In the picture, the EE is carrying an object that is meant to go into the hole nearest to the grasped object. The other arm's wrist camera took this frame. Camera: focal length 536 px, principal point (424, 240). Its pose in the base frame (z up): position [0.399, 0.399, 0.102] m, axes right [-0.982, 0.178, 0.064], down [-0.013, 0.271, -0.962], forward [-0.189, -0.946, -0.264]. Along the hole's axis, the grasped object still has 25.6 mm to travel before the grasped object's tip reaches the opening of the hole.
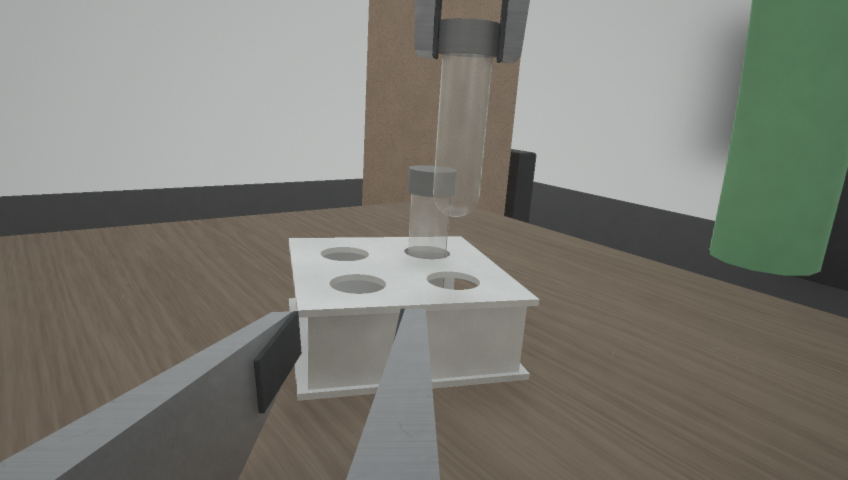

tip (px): (454, 215)
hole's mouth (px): (453, 280)
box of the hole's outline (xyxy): [426, 271, 480, 289]
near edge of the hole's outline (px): (452, 289)
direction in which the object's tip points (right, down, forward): [-0.06, 0.96, 0.26]
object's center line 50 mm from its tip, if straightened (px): (465, 77)
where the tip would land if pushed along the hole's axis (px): (449, 279)
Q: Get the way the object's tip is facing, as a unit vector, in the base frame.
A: [0.00, 0.00, -1.00]
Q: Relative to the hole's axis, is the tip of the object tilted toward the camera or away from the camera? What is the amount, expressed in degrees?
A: 0°
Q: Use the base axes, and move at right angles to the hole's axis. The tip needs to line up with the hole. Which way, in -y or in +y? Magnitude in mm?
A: +y, 0.4 mm
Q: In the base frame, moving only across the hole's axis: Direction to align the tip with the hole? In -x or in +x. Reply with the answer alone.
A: -x
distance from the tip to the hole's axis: 1.5 mm
